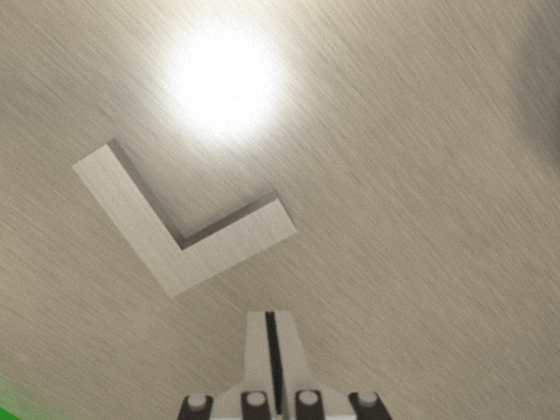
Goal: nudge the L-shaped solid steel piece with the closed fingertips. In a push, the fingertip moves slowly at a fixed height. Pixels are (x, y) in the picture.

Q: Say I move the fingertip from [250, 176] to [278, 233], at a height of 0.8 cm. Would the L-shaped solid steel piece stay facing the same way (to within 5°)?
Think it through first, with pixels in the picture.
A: In the picture, it goes mostly down.
The center of mass is at [182, 227].
The push's line passes right of the center of mass.
Pushing down, right of the center of mass, turns it clockwise.
Answer: No
